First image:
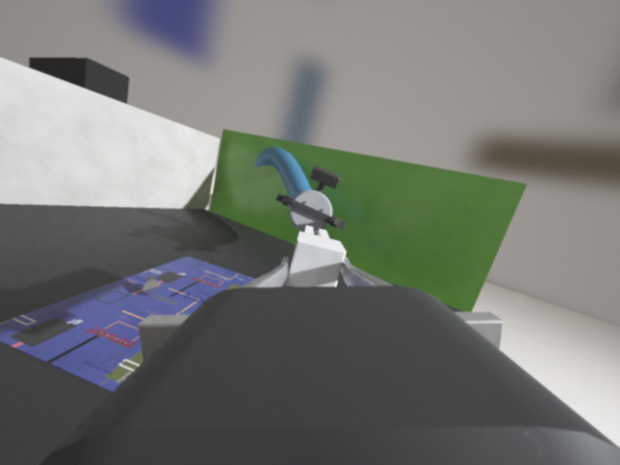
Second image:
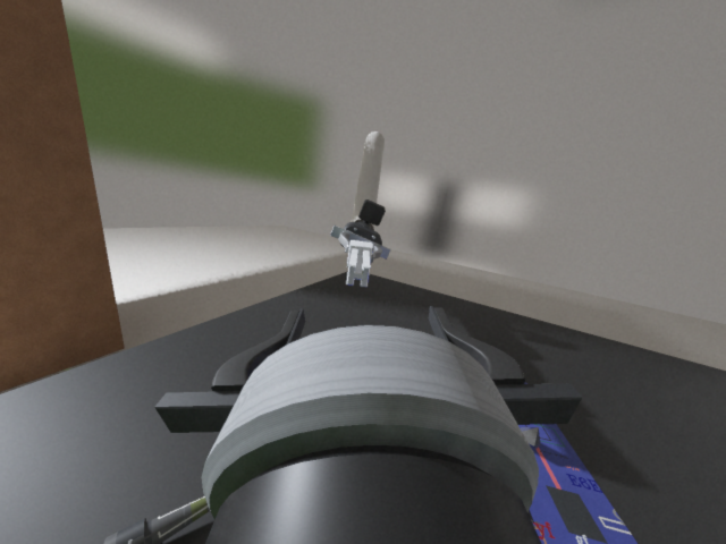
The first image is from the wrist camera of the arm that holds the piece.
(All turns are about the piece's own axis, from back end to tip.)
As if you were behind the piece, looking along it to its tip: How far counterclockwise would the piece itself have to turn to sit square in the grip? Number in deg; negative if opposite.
15.2
